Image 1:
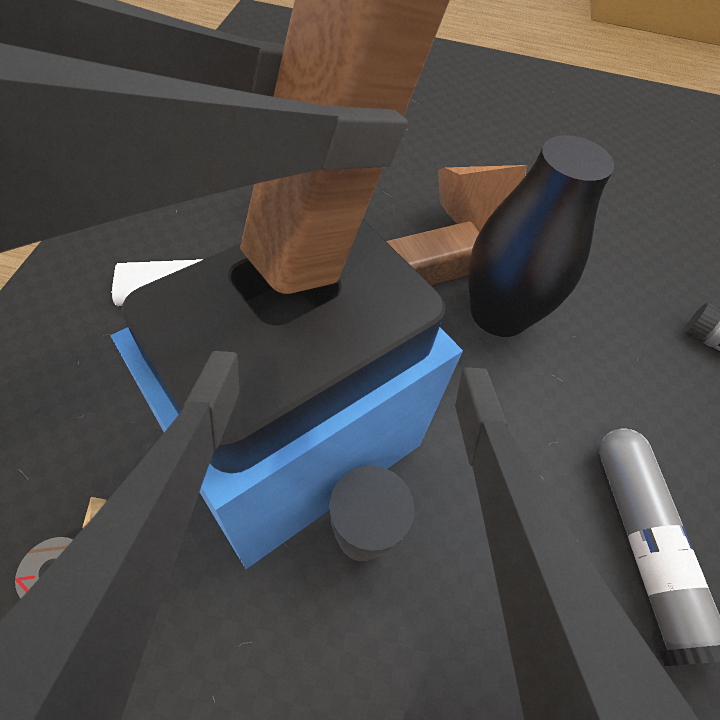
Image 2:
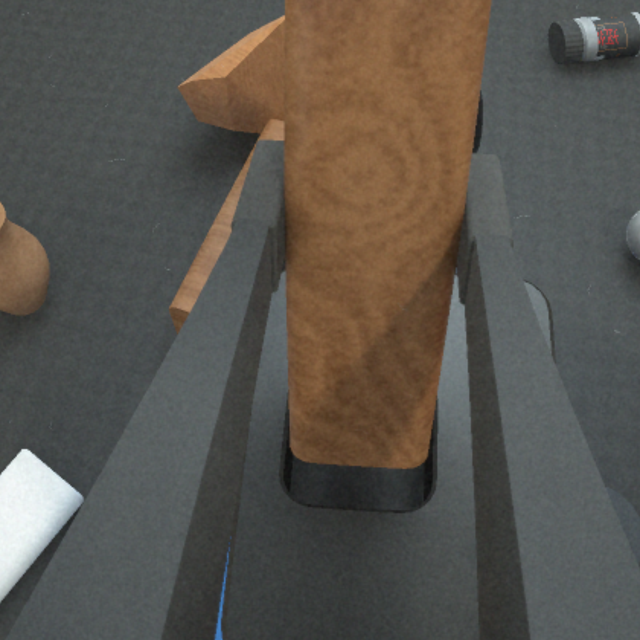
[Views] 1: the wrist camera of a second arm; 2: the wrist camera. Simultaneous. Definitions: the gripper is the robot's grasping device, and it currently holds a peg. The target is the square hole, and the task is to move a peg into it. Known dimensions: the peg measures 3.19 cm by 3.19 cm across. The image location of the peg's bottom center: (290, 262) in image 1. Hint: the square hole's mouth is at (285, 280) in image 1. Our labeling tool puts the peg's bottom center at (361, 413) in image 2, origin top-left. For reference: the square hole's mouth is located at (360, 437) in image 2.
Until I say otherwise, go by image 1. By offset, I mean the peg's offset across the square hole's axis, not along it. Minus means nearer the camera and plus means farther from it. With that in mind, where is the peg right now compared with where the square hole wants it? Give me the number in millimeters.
+1.7 mm
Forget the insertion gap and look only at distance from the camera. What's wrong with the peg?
Too far from the camera.
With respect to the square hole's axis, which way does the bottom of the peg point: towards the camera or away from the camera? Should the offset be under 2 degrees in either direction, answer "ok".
Towards
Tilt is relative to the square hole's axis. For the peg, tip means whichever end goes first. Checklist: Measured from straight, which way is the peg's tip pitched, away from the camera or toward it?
The tip is pitched 10° toward the camera.
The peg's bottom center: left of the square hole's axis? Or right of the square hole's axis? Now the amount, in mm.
Right, 2.5 mm
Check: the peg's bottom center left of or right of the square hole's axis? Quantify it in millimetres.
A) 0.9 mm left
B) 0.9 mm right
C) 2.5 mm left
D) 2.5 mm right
D
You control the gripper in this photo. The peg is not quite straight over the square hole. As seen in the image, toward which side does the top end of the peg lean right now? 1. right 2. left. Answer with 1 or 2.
1
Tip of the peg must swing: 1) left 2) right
2
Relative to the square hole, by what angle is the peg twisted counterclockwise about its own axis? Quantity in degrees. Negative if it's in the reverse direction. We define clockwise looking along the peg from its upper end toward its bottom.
0
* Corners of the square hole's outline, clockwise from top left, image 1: (223, 270), (297, 236), (346, 290), (270, 329)
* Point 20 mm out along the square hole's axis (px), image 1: (283, 244)
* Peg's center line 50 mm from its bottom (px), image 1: (326, 144)
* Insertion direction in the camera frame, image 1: [-0.08, 0.54, 0.84]
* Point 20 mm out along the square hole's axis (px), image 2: (362, 407)
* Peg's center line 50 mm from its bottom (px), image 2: (371, 251)
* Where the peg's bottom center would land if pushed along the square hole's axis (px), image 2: (360, 425)
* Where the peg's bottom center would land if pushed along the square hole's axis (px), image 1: (291, 276)
